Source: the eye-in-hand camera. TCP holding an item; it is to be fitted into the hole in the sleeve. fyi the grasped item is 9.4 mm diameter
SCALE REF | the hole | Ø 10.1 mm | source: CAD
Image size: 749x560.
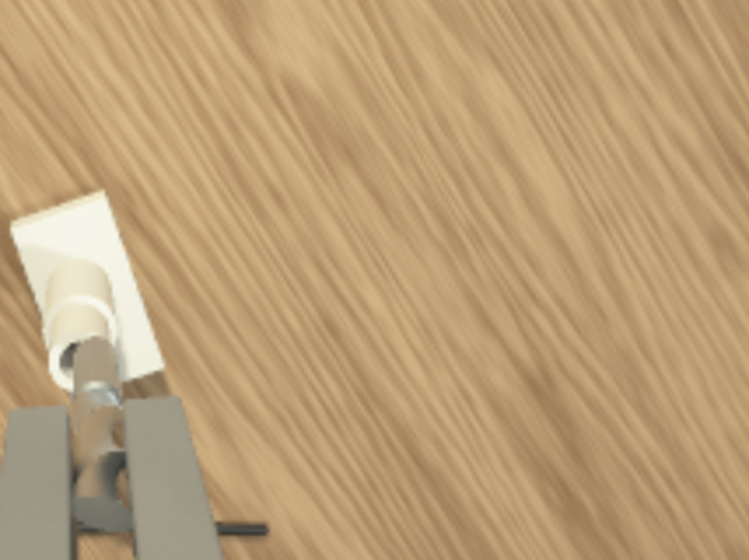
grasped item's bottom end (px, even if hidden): (95, 356)

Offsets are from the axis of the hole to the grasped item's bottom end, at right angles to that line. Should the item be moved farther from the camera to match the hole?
Yes
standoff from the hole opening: 13.3 mm
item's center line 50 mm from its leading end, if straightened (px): (102, 454)

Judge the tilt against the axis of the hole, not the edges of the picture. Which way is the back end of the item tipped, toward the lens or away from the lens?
Toward the lens

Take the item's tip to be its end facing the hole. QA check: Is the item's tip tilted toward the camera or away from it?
The tip is tilted 6° away from the camera.
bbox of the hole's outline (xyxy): [59, 341, 102, 382]
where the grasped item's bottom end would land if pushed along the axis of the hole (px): (94, 337)

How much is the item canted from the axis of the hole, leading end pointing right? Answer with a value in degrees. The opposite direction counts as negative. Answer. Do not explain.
0
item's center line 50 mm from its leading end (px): (98, 424)
